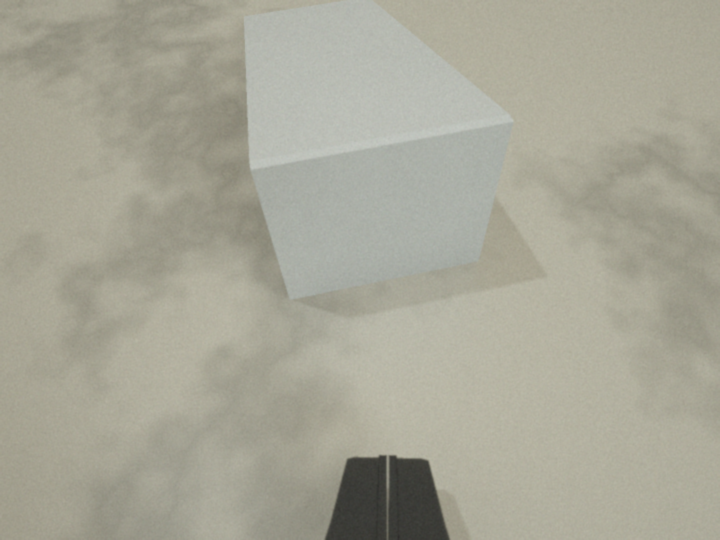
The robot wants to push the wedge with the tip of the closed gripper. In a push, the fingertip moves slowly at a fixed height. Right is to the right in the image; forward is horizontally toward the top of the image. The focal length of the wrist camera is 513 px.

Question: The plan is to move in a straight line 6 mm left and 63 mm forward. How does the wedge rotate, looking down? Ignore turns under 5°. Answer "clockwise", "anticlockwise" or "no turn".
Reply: no turn

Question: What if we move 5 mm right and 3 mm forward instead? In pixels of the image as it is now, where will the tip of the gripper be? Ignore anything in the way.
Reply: [416, 452]

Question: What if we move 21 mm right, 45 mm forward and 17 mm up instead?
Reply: [493, 193]

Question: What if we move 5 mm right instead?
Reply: [415, 471]
